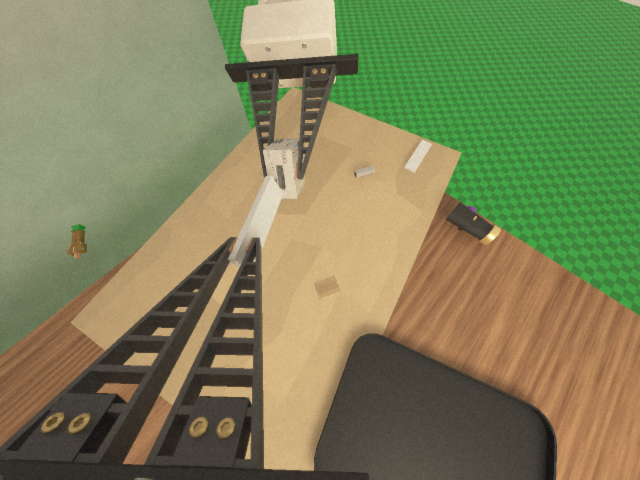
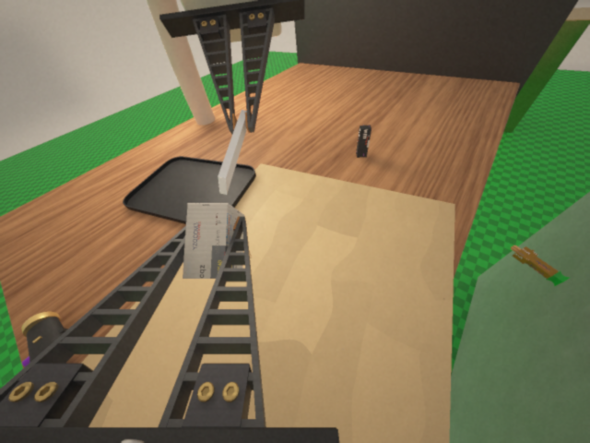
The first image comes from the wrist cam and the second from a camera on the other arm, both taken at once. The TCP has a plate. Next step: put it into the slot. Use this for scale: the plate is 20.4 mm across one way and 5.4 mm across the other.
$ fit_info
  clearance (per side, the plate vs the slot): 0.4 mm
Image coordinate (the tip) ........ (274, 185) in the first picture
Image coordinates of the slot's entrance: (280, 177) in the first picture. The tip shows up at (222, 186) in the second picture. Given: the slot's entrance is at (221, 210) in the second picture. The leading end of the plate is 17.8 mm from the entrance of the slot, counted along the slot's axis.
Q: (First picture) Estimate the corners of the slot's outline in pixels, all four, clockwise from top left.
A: (275, 165), (282, 165), (285, 188), (279, 188)

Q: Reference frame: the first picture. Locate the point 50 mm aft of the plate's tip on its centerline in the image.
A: (254, 233)

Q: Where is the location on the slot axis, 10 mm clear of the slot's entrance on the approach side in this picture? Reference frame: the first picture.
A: (277, 181)

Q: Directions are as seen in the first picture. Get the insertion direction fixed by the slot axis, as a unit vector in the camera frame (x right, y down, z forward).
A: [0.12, -0.57, 0.81]

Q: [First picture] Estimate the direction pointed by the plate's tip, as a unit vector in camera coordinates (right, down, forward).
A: [0.18, -0.83, 0.53]

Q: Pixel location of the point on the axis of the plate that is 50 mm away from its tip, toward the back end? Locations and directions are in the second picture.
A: (237, 140)

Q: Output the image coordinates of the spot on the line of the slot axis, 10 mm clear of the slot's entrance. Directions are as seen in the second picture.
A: (222, 196)

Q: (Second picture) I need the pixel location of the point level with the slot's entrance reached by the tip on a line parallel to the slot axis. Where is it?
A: (221, 210)

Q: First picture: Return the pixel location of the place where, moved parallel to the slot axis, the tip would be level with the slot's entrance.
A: (280, 177)

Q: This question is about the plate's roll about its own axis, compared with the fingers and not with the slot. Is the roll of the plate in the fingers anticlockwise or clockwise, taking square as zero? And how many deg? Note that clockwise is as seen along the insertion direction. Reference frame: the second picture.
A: Anticlockwise, 19°

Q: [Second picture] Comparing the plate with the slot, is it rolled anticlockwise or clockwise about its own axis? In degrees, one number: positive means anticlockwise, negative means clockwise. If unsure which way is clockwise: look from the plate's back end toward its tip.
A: 13

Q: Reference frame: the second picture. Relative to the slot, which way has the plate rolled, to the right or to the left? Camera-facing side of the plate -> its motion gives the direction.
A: Right

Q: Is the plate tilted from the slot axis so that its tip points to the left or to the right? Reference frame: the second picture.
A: Left

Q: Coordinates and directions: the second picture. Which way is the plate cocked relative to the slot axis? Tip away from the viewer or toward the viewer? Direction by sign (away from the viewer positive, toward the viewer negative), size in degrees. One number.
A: -19
